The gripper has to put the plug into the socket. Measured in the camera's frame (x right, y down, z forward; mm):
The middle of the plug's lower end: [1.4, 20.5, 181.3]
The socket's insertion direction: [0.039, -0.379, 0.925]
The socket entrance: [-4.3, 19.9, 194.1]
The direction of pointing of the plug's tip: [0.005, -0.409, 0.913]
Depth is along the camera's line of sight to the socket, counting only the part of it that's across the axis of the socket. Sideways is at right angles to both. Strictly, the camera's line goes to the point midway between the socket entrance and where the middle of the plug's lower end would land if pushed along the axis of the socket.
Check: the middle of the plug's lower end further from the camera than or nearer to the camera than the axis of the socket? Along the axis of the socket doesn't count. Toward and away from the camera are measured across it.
nearer
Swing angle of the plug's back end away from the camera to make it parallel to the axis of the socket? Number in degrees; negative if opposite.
-1.7
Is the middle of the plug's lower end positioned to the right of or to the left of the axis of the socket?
right
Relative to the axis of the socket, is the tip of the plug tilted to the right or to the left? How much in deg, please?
left, 2.1°
